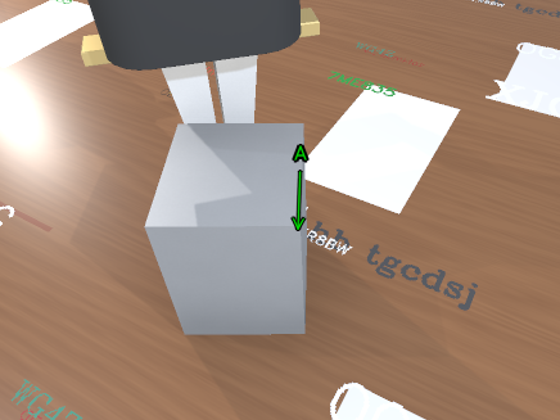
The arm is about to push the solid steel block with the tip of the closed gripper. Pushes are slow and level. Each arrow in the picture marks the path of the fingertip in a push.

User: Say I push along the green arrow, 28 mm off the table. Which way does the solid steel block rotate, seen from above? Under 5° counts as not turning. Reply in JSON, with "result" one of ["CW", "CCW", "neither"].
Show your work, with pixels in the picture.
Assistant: The push goes from [300, 171] to [298, 228].
In the picture, it goes mostly down.
The center of mass is at [242, 230]. Projected to the push's height, it's at [244, 241].
The push's line passes right of the center of mass.
Pushing down, right of the center of mass, turns it clockwise.
Answer: {"result": "CW"}
